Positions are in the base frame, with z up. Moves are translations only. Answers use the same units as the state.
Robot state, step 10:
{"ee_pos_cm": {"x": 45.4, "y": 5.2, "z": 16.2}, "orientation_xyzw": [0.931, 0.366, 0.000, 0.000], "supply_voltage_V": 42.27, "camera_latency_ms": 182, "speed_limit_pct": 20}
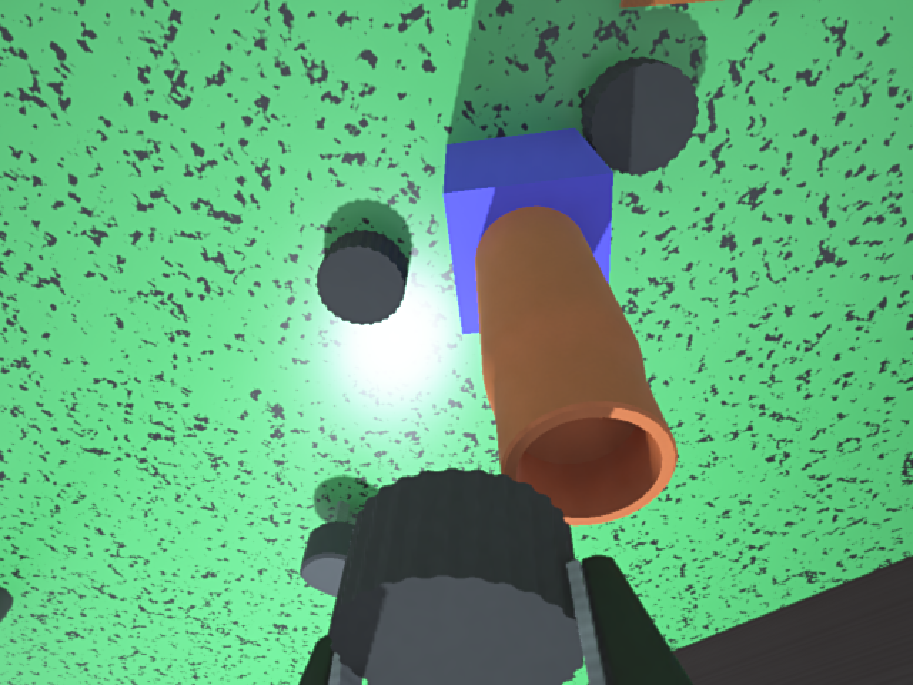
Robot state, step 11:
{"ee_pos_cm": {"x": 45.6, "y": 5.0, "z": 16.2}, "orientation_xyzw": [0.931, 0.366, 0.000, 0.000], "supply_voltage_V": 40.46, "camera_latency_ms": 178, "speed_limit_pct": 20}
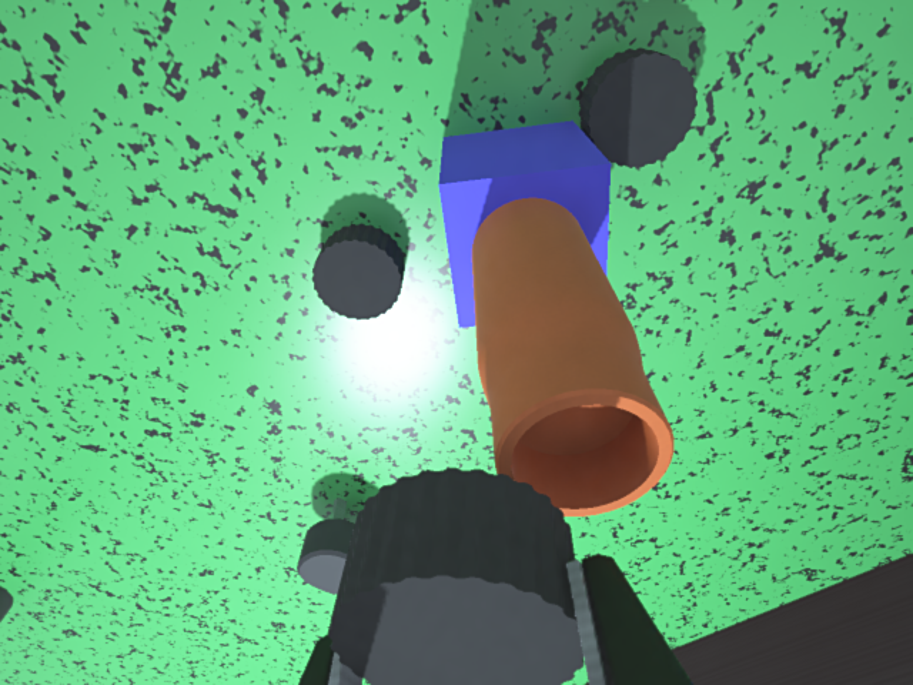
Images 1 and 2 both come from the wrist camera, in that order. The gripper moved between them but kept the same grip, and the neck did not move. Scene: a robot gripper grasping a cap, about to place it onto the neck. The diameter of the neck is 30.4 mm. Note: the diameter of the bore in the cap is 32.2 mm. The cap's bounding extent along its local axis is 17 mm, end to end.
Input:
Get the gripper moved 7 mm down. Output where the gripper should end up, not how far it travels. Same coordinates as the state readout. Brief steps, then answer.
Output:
Now at {"x": 45.6, "y": 5.0, "z": 16.2}
Move by {"x": 0.0, "y": 0.0, "z": -0.7}
x: 45.6 + 0.0 = 45.6
y: 5.0 + 0.0 = 5.0
z: 16.2 - 0.7 = 15.5
=> {"x": 45.6, "y": 5.0, "z": 15.5}
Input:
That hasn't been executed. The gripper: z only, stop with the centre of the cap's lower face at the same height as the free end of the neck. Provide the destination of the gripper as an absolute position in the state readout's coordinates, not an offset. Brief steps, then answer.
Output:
Now at {"x": 45.6, "y": 5.0, "z": 16.2}
Move by {"x": 0.0, "y": 0.0, "z": -0.9}
x: 45.6 + 0.0 = 45.6
y: 5.0 + 0.0 = 5.0
z: 16.2 - 0.9 = 15.3
=> {"x": 45.6, "y": 5.0, "z": 15.3}
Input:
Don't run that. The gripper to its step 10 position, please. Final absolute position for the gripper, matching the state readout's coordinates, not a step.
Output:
{"x": 45.4, "y": 5.2, "z": 16.2}
